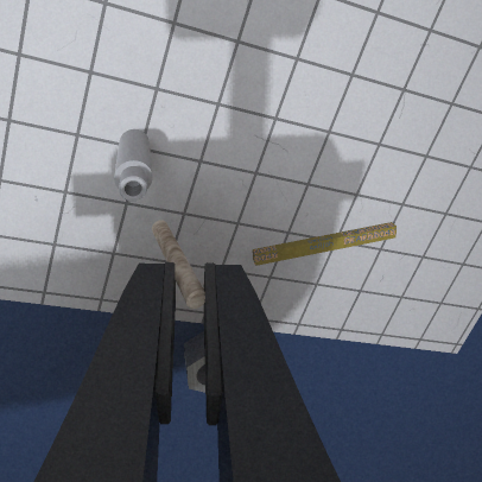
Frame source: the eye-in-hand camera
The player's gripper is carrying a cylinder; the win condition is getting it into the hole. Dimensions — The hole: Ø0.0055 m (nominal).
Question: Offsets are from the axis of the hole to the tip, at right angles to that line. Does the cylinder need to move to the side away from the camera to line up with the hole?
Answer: No

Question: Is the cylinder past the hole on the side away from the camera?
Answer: Yes

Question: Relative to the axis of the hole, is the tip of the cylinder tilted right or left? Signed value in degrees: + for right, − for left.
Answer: -12.6

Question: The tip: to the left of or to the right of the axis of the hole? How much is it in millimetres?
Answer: Right, 7.5 mm

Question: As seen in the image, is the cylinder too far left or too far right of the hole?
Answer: Too far right
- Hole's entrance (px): (133, 189)
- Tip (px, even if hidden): (159, 226)
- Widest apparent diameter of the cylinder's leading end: 13 px
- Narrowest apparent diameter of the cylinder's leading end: 11 px
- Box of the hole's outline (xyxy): [124, 181, 141, 197]
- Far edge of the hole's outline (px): (133, 197)
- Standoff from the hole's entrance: 13.0 mm
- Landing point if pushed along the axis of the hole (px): (156, 203)
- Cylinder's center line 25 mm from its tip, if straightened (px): (165, 290)
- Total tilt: 12.7 degrees
